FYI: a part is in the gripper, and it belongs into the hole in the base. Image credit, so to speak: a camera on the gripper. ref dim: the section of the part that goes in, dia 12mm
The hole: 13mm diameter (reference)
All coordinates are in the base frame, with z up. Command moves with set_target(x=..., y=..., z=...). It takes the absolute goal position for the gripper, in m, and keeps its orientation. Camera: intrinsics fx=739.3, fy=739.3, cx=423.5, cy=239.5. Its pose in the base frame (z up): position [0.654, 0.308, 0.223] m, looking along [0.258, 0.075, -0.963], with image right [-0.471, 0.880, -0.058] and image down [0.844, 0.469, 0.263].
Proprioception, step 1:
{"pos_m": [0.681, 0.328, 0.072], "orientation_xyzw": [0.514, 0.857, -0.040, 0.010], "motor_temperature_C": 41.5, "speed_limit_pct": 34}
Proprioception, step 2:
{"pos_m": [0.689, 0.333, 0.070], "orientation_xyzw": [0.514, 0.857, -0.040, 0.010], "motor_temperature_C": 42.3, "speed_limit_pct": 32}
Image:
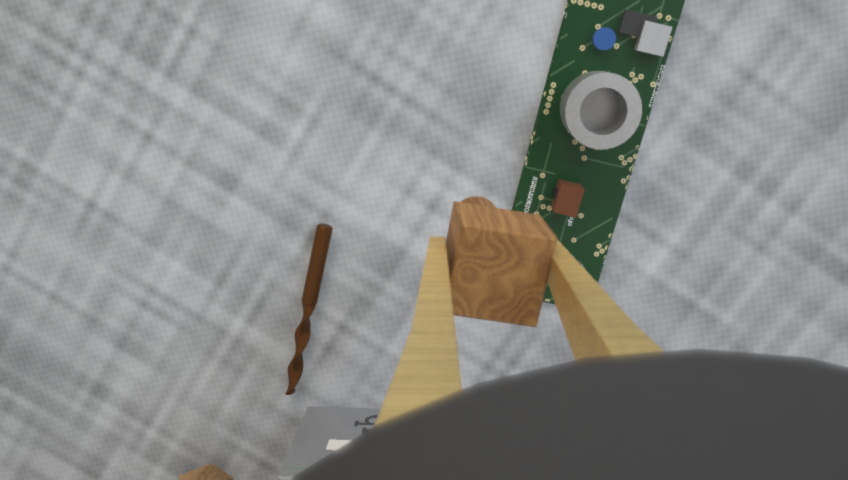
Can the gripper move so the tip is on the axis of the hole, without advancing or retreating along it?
set_target(x=0.651, y=0.353, z=0.070)
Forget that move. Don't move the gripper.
set_target(x=0.689, y=0.333, z=0.070)
